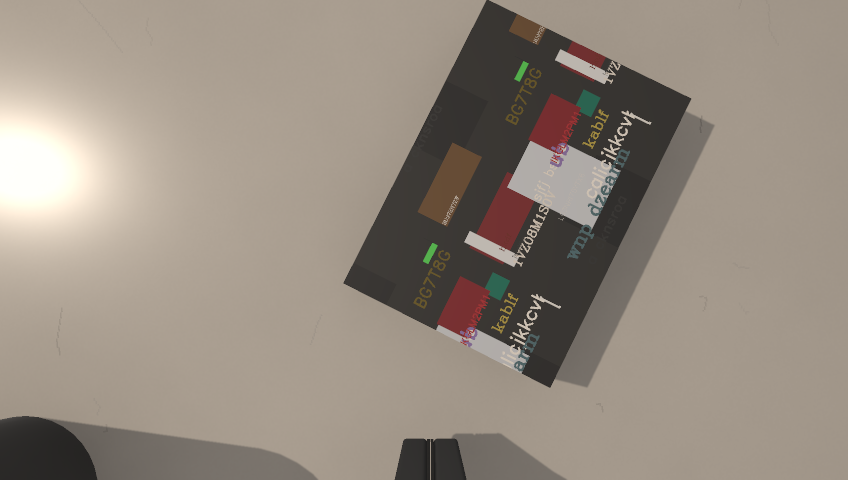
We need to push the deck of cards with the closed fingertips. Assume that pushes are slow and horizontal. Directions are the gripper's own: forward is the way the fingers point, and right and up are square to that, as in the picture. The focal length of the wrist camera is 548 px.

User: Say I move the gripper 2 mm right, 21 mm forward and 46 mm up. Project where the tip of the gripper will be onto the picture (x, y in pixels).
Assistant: [438, 275]

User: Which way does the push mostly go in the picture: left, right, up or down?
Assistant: up

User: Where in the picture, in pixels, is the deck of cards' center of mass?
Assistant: [513, 194]

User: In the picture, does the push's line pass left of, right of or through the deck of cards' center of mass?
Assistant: Left of it

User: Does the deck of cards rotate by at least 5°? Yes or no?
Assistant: Yes

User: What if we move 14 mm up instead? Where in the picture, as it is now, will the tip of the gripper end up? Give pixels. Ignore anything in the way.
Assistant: [430, 427]
